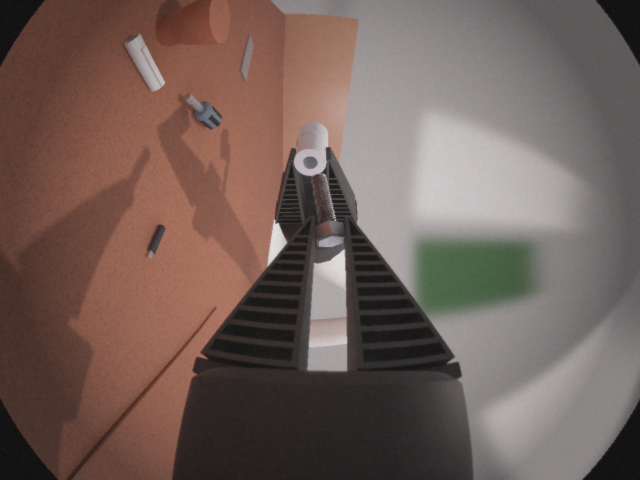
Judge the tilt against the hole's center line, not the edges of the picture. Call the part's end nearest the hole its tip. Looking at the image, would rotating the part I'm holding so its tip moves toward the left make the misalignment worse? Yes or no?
Yes
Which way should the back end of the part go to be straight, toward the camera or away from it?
Toward the camera, by 15°.
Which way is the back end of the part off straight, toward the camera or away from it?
Away from the camera, by 15°.
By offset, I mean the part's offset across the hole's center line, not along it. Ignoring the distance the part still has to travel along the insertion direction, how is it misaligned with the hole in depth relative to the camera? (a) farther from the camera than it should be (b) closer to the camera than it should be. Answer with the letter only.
b
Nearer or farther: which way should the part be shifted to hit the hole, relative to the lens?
Farther
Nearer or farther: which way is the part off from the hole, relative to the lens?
Nearer
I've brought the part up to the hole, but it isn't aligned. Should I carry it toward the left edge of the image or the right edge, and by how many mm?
The left edge, 6.4 mm
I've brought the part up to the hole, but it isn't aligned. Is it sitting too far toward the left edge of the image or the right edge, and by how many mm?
The right edge, 6.4 mm
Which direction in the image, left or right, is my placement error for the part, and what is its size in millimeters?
Right, 6.4 mm
